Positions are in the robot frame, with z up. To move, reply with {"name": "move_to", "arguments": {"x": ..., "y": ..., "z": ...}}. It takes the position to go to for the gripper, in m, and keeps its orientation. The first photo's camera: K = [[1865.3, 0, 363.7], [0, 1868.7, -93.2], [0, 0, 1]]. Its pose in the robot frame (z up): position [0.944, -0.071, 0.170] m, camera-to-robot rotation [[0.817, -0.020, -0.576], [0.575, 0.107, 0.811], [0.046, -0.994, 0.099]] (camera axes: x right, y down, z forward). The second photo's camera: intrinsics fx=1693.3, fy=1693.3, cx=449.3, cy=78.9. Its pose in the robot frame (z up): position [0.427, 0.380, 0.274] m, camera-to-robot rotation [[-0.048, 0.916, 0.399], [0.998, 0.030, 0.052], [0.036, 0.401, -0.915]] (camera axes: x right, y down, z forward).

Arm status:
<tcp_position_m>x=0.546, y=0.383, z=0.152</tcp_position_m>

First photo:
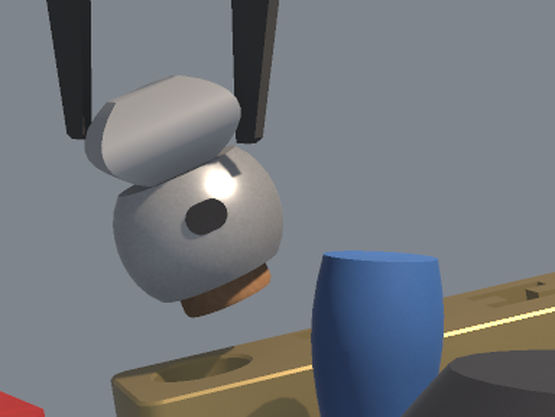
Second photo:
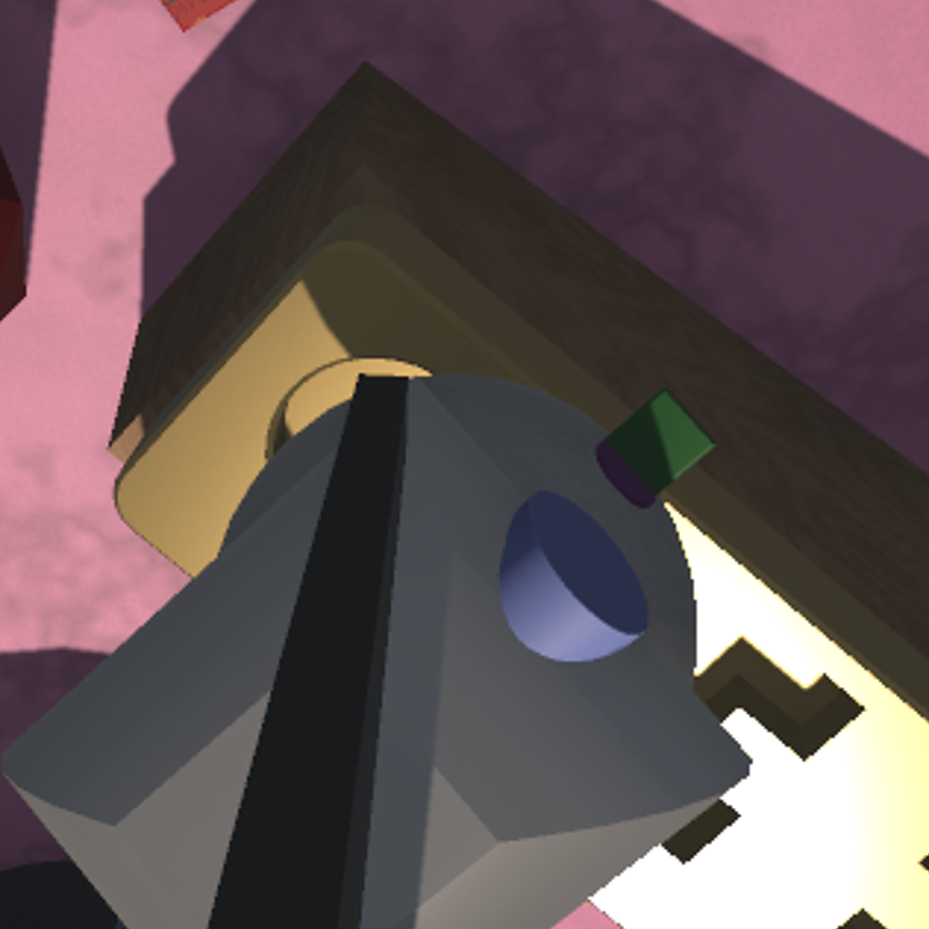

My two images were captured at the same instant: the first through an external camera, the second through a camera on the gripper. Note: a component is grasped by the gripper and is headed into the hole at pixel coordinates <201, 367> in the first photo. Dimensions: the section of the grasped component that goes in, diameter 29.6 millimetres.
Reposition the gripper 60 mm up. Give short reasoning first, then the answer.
Now at x=0.546, y=0.383, z=0.152
Move by x=0.000, y=0.000, z=0.060
x: 0.546 + 0.000 = 0.546
y: 0.383 + 0.000 = 0.383
z: 0.152 + 0.060 = 0.212
=> {"name": "move_to", "arguments": {"x": 0.546, "y": 0.383, "z": 0.212}}
